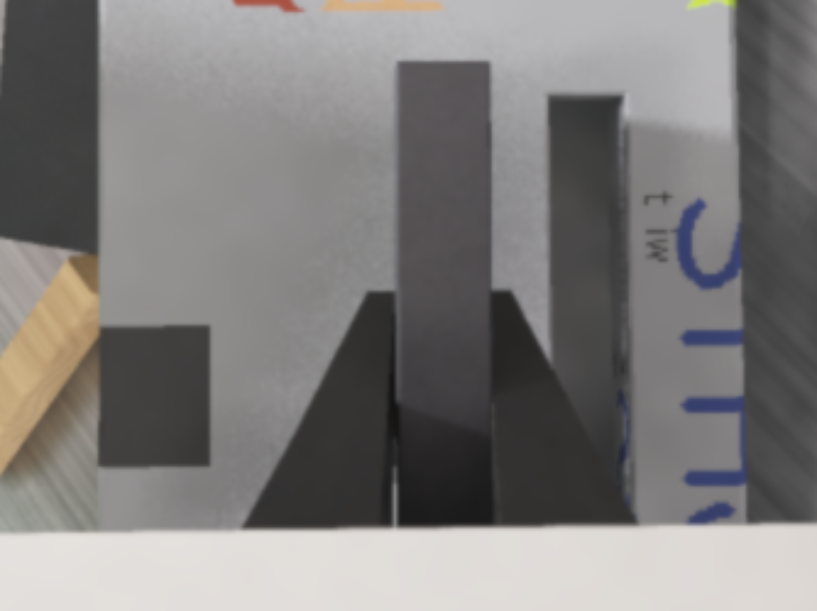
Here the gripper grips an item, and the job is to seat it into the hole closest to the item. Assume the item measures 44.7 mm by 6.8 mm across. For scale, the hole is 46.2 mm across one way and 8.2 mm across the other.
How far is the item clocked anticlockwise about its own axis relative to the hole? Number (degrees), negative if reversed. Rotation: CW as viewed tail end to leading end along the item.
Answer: 0
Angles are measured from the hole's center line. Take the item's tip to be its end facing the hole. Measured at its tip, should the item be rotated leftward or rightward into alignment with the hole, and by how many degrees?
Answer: Rightward, 2°
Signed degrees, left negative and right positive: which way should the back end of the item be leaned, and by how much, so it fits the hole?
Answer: -2°
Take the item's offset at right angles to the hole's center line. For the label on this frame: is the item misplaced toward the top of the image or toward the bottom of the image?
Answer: Top
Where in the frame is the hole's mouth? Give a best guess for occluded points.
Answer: [590, 313]
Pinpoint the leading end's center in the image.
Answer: [429, 315]
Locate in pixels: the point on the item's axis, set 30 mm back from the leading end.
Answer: [440, 360]
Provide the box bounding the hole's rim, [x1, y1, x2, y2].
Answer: [548, 94, 633, 537]
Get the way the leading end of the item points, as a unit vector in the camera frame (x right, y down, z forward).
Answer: [-0.06, 0.06, 1.00]
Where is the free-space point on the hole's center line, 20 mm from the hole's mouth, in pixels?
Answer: [615, 339]
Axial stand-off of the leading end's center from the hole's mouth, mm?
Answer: Hard to tell from nearly end-on: about 0 to 14 mm. A side view would settle it.
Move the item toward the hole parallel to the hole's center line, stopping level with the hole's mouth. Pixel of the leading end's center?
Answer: [430, 305]
